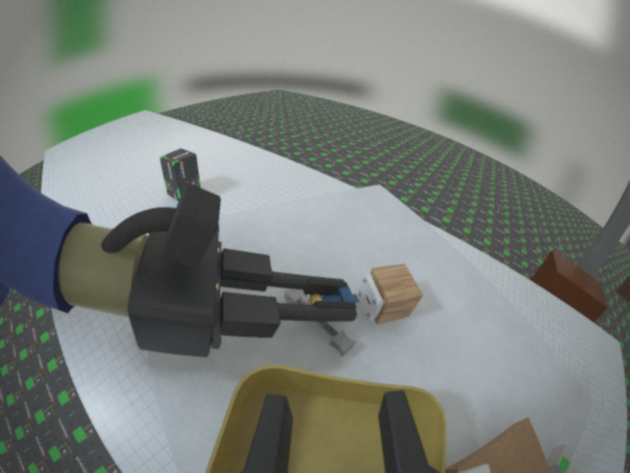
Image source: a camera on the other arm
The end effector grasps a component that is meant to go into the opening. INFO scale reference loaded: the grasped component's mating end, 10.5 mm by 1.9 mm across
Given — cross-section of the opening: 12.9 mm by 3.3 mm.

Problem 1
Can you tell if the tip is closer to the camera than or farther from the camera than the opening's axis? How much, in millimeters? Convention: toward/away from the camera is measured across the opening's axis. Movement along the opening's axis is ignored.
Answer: Unclear from this view: somewhere between 7.0 mm closer and 4.0 mm farther. A closer look or another angle would help.
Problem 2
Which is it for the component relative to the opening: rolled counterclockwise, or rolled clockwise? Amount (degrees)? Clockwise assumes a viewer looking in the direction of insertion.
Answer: Hard to tell from this view: somewhere between 12° clockwise and 31° counterclockwise. A closer look or another angle would help.
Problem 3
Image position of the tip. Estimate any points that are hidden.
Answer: (357, 298)
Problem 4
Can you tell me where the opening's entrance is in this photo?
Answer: (367, 299)
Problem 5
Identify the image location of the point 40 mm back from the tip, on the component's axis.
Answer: (317, 303)
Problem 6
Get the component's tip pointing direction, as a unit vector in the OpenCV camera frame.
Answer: [0.96, -0.02, 0.29]
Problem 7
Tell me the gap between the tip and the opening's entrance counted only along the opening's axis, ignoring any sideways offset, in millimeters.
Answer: 12.9 mm
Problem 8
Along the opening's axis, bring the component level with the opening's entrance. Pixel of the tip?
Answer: (369, 296)
